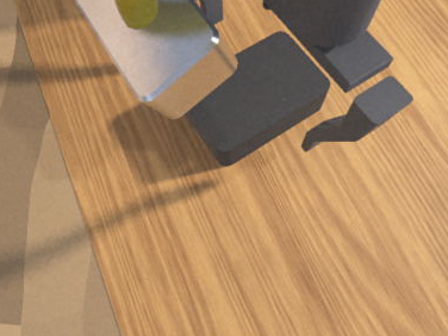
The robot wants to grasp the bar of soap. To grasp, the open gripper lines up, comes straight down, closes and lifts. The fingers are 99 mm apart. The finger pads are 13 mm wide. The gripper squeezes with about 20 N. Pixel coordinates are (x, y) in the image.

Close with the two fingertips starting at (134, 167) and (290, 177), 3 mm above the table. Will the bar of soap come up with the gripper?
No
